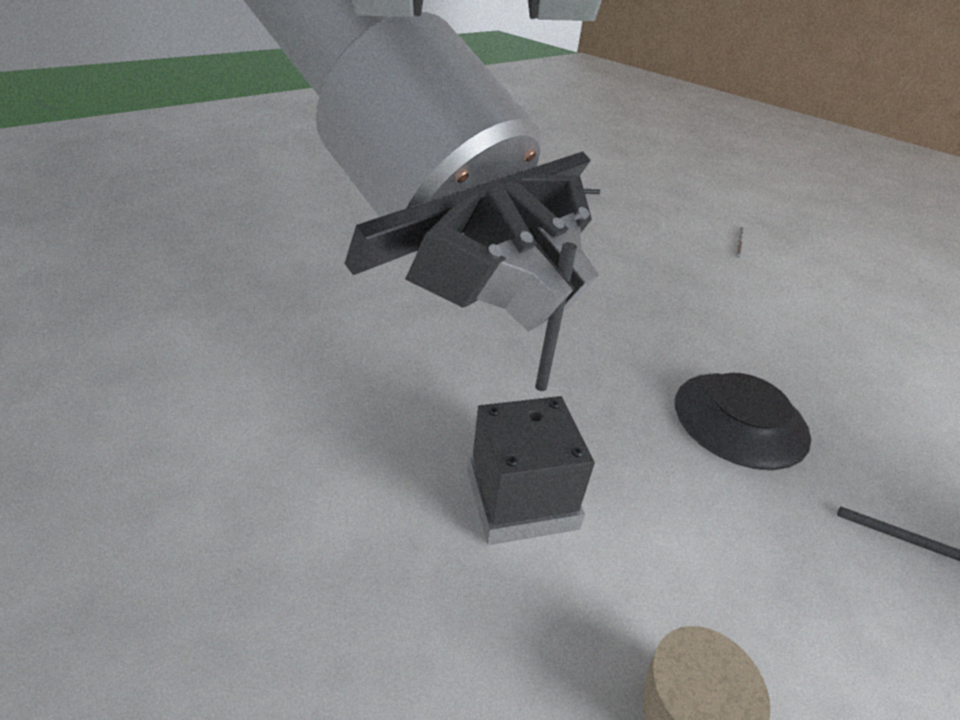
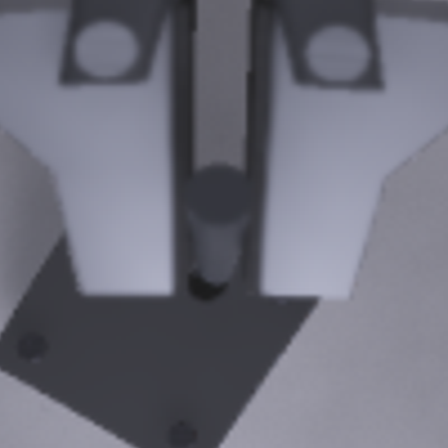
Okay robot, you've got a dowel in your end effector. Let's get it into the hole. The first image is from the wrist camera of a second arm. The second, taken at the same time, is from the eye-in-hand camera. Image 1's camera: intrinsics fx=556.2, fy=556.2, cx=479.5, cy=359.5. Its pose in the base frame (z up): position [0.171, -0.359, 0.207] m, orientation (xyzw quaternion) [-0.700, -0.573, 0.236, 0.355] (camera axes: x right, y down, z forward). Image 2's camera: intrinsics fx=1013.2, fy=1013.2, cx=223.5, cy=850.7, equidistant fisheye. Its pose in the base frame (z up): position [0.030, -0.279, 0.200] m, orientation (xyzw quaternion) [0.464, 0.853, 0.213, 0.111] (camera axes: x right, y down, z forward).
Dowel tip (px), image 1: x=541, y=387
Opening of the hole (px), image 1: x=535, y=415
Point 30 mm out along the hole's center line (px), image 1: x=546, y=360
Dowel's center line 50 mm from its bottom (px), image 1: x=562, y=280
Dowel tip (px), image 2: x=216, y=266
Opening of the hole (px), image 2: x=206, y=281
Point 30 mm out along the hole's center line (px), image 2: x=204, y=263
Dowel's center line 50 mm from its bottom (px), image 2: x=218, y=217
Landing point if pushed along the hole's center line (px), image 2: x=216, y=274
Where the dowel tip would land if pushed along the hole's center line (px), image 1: x=535, y=412
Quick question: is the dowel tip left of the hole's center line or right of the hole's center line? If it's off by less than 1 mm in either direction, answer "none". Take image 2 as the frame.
Right
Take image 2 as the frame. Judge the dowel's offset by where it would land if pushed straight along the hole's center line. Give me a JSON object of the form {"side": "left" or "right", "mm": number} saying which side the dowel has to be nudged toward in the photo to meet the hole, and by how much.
{"side": "left", "mm": 1}
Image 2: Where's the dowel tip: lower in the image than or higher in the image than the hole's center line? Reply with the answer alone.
Higher
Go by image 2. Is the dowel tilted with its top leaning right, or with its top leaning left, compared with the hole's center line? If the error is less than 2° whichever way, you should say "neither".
neither
